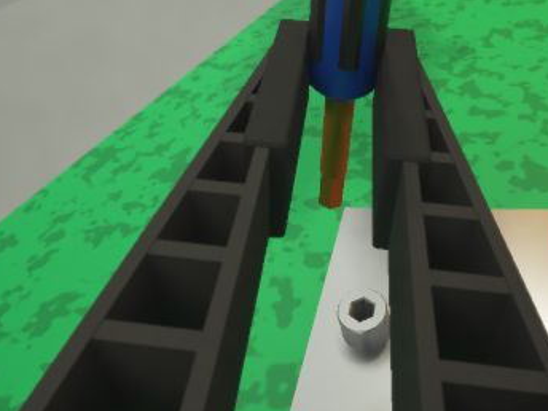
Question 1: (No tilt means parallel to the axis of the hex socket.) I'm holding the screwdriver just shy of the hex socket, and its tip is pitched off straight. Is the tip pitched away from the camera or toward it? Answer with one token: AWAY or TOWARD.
AWAY
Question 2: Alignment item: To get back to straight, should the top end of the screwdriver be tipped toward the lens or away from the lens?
The top end should be tipped 9° away from the lens.
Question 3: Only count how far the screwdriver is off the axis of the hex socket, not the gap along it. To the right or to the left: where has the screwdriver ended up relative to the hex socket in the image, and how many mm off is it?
To the left, 1 mm
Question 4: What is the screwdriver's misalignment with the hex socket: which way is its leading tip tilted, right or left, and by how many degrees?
Left, 14 degrees
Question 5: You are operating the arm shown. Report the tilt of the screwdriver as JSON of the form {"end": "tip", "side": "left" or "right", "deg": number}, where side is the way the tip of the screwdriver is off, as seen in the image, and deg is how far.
{"end": "tip", "side": "left", "deg": 14}
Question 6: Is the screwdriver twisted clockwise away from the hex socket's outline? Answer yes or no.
No
